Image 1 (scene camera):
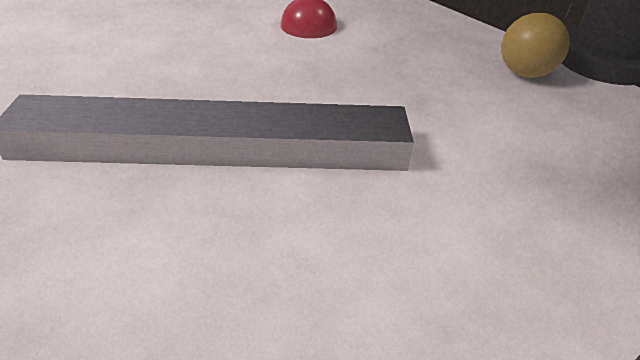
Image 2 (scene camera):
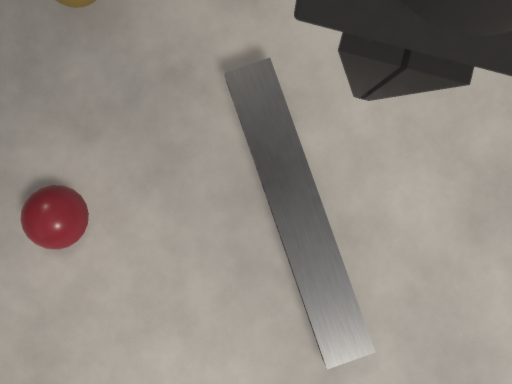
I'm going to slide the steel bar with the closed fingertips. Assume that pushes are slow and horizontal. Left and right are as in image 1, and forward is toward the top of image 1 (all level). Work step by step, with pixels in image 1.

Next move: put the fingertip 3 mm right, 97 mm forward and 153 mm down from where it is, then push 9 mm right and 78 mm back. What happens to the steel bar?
Center of mass: (211, 132)
Path: (288, 87) to (295, 148)
Looking along the push, its line passes 57 mm left of the center of mass.
Pushing on the left turns it clockwise.
Answer: It slides, and turns clockwise by about 20° (seen from above).
